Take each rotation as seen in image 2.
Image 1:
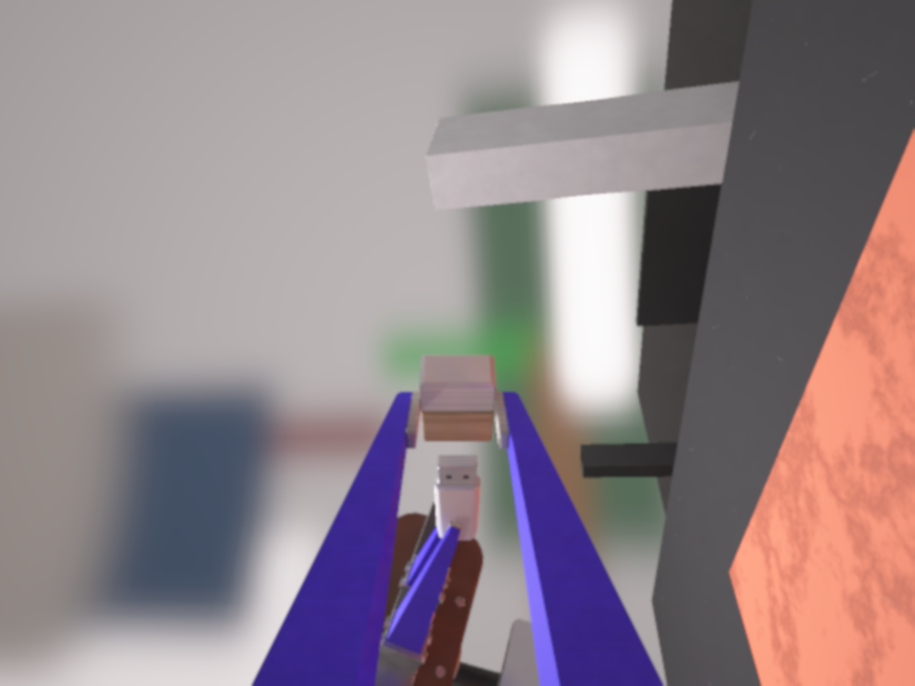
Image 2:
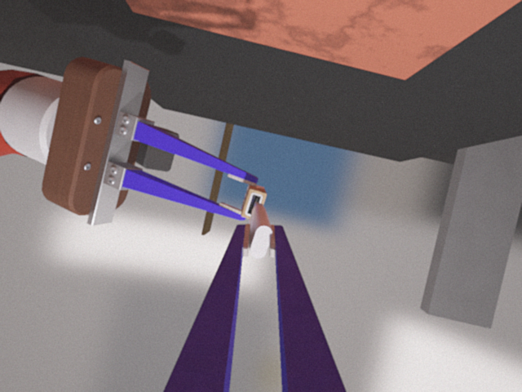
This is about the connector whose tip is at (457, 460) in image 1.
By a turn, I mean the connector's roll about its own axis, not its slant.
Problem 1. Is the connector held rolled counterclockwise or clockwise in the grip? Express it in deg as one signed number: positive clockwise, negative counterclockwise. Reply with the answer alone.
+16
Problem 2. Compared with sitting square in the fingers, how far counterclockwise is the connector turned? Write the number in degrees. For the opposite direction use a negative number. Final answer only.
-16
